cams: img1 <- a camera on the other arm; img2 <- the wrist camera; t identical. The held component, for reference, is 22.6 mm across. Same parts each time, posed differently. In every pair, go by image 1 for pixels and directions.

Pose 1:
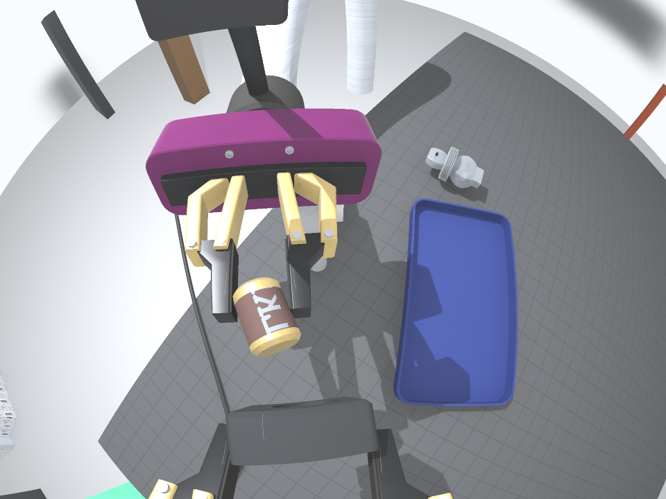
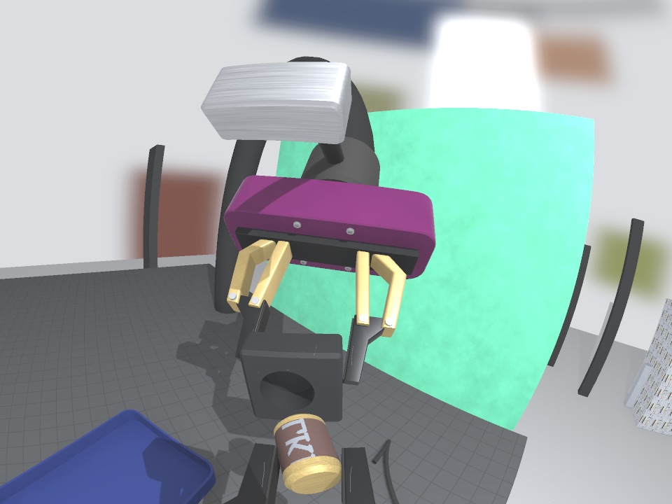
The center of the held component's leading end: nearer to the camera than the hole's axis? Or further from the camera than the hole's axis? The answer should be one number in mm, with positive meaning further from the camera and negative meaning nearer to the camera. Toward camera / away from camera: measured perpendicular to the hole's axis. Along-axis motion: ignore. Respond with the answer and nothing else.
-2
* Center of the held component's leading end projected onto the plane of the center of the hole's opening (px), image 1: (284, 406)
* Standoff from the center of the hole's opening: 25 mm

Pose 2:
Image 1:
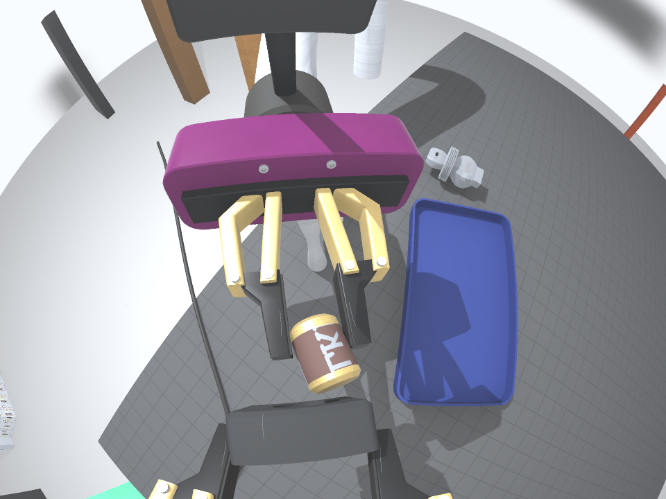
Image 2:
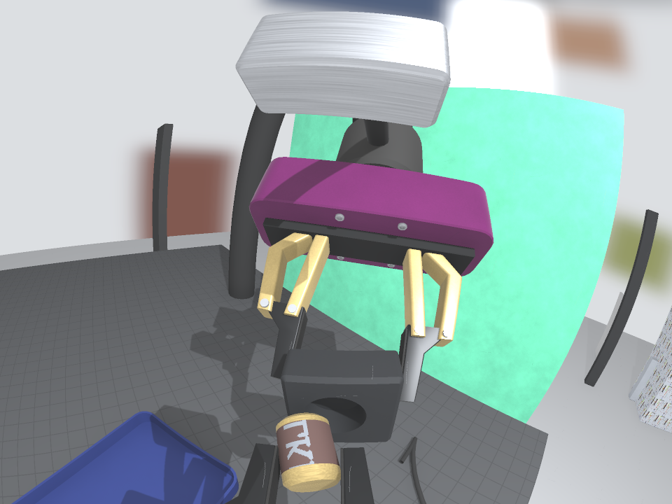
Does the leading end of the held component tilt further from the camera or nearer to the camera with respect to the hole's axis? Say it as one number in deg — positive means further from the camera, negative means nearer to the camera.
-7
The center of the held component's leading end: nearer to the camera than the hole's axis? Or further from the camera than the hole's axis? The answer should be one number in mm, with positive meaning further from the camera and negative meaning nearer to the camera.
-2
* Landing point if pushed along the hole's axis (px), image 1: (339, 400)
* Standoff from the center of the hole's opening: 6 mm

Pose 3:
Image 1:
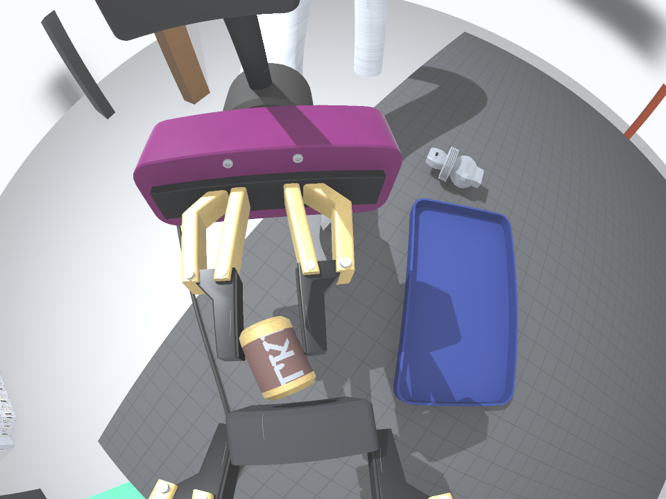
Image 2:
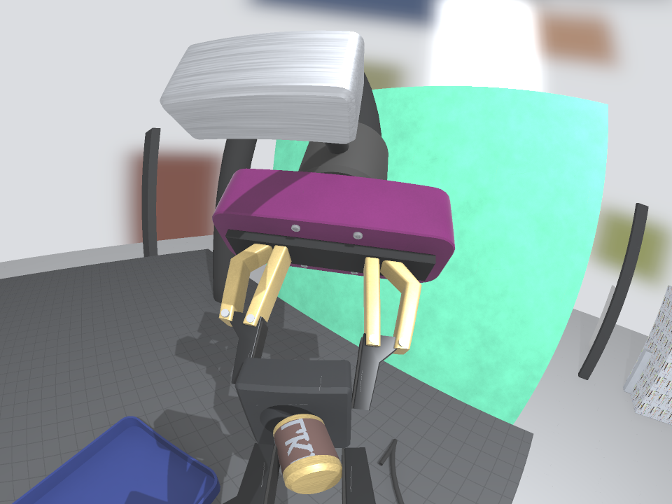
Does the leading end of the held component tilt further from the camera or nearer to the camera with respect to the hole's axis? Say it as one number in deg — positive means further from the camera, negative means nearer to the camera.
+4
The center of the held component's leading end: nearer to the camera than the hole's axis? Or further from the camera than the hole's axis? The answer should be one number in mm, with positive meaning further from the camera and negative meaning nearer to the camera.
-5
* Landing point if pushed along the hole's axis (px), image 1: (294, 405)
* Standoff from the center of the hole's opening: 6 mm

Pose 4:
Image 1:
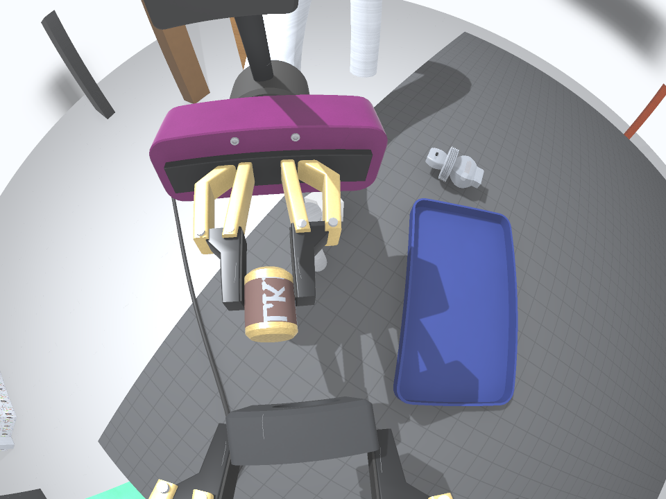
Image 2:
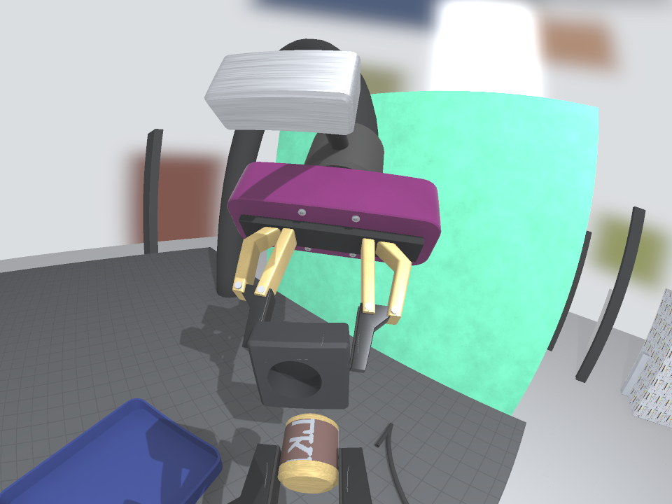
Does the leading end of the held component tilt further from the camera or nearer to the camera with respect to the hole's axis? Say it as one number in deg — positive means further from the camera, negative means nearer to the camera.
-1
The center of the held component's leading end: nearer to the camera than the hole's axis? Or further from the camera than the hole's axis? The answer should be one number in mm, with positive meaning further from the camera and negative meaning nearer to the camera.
-1
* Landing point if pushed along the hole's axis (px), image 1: (278, 406)
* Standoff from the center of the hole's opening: 29 mm

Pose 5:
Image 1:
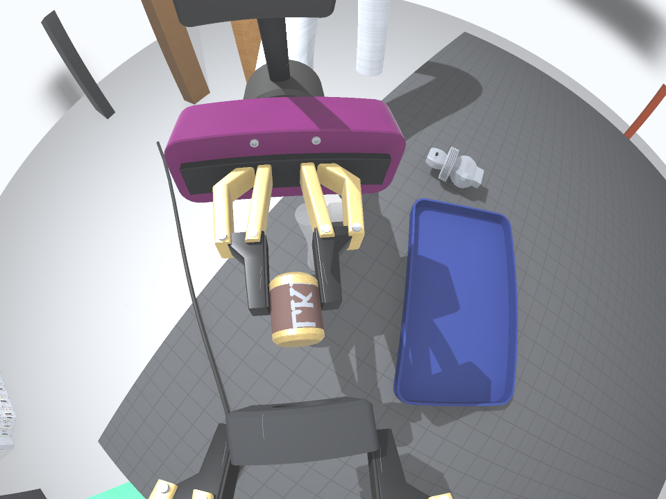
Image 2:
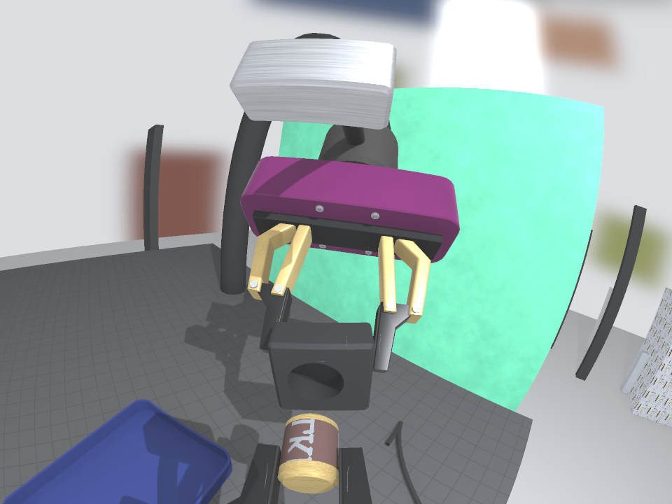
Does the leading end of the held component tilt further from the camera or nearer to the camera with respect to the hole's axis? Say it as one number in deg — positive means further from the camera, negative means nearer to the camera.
0
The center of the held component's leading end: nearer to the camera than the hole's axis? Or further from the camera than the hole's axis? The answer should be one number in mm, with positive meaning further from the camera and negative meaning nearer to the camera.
0
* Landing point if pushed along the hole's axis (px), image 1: (306, 403)
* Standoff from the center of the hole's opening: 26 mm

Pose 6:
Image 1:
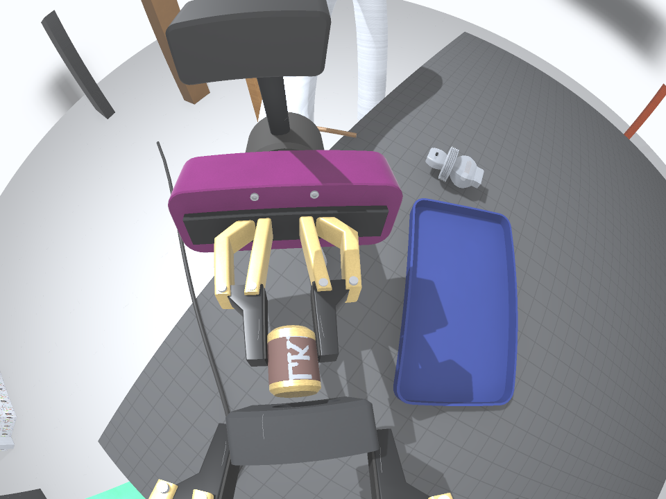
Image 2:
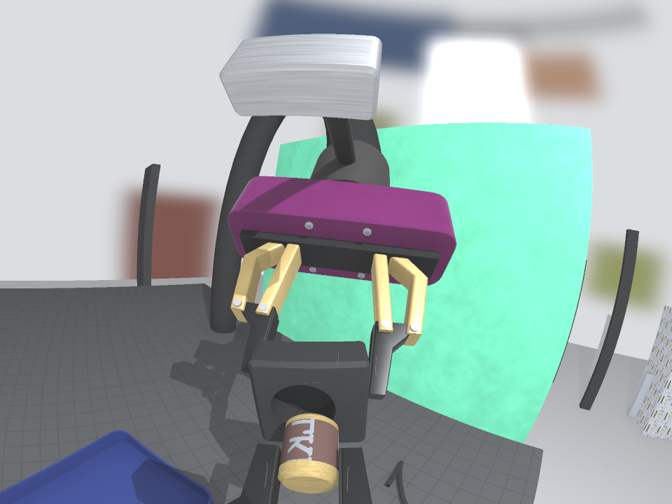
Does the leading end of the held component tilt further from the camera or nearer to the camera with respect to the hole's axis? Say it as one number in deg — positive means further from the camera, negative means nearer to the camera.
-10
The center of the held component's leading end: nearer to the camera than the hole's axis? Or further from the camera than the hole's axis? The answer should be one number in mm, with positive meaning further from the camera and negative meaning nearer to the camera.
+6
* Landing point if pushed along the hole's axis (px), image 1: (297, 404)
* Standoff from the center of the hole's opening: 4 mm
